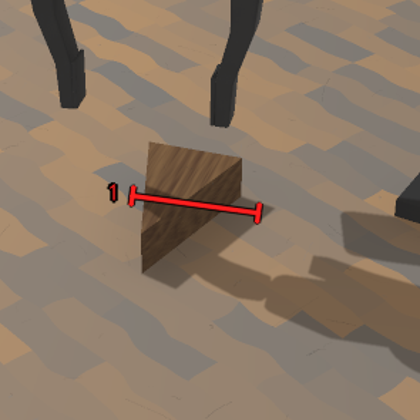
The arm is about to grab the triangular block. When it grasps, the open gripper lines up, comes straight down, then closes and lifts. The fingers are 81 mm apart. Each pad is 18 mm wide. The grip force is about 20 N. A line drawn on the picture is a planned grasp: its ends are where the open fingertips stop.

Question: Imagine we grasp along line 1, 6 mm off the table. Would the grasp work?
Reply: Yes
